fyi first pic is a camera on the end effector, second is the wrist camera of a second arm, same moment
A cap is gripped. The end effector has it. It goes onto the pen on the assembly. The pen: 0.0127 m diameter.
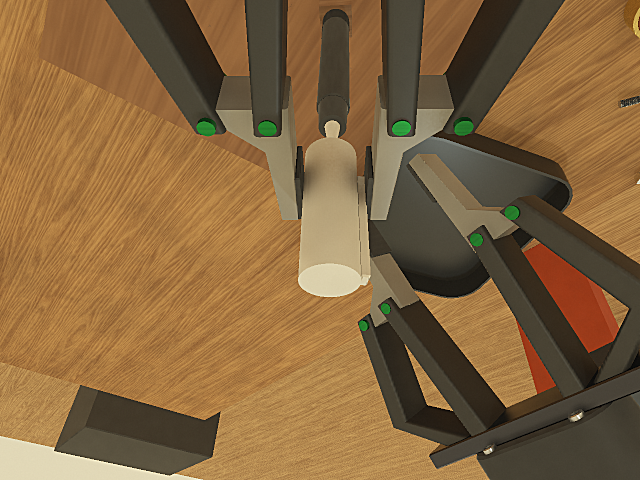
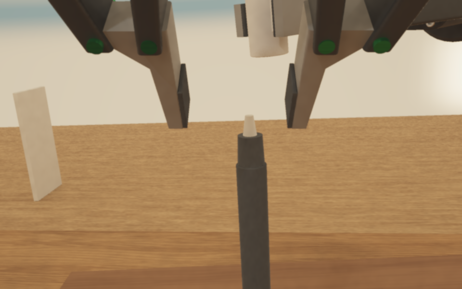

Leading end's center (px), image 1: [330, 156]
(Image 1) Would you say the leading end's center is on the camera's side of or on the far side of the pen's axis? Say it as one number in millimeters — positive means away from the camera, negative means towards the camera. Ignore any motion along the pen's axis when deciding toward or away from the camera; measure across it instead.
-12
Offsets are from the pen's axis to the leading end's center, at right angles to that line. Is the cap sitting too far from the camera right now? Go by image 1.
No
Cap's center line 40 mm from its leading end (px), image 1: [329, 254]
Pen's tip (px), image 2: [249, 115]
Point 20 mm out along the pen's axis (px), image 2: [247, 70]
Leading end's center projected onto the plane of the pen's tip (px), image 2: [270, 111]
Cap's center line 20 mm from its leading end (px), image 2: [265, 7]
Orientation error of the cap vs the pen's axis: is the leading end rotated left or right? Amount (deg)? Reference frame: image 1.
Left, 1 degree
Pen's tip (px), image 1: [332, 140]
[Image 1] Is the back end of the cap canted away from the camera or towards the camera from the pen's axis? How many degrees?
Away, 4 degrees
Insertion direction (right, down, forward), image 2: [0.05, 0.96, 0.27]
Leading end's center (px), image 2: [269, 54]
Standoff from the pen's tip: 26 mm
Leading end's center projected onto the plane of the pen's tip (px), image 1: [332, 113]
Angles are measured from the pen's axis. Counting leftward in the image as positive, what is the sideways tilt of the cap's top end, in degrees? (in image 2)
3°
